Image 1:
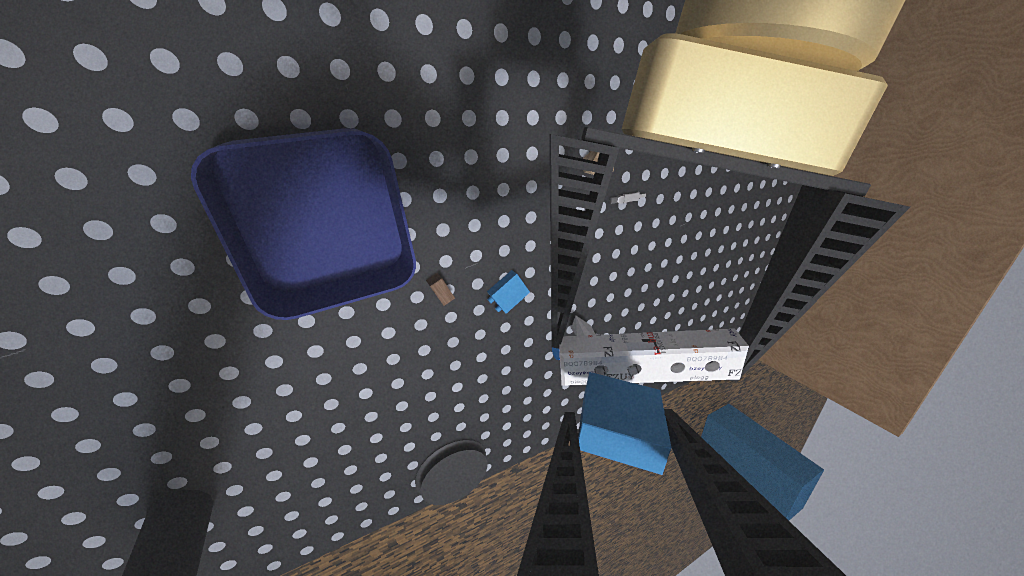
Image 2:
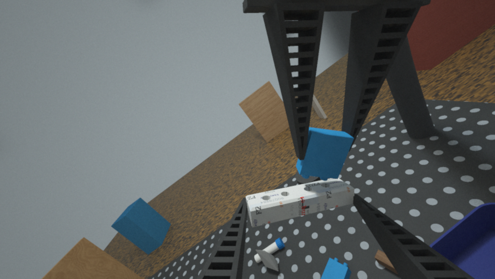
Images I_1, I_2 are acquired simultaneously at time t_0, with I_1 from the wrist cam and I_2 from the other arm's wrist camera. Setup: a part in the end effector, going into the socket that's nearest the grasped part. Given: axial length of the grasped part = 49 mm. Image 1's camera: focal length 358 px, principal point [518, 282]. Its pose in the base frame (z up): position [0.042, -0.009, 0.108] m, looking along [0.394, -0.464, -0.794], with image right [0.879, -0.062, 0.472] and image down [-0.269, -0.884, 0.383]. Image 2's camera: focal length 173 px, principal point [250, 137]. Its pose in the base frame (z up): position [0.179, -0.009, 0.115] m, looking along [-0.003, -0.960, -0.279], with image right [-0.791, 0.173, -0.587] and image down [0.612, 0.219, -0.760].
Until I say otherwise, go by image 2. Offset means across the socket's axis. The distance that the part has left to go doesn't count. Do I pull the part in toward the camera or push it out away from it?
Pull it in toward the camera, 2.9 mm.
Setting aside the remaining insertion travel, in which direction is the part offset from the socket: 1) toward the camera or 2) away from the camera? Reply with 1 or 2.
2
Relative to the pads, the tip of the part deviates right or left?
Left
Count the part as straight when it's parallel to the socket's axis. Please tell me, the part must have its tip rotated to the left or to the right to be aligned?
To the right.
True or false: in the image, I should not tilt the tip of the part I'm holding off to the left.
True
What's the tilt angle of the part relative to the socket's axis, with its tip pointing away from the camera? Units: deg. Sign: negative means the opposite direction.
4.8
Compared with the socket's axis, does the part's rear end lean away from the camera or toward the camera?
Toward
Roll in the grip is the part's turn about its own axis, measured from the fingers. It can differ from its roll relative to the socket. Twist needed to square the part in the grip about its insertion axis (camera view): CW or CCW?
CCW
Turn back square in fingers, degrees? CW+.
-12.5°
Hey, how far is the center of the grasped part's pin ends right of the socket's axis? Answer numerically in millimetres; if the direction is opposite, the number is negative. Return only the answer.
-2.2
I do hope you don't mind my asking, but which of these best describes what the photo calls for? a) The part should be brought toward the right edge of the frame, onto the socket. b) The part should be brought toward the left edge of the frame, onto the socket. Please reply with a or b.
a
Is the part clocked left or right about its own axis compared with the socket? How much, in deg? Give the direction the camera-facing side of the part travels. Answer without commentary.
Left, 11.3°
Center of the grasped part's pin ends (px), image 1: [620, 385]
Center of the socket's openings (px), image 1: [617, 370]
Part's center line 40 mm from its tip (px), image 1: [621, 434]
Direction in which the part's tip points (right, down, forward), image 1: [0.25, -0.29, 0.92]
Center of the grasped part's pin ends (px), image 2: [314, 177]
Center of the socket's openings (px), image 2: [316, 187]
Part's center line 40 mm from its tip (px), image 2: [326, 141]
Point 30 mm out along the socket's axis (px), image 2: [316, 158]
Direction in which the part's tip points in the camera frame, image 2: [-0.13, 0.91, 0.38]
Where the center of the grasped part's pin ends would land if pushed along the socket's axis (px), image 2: [314, 185]
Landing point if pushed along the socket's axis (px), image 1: [617, 375]
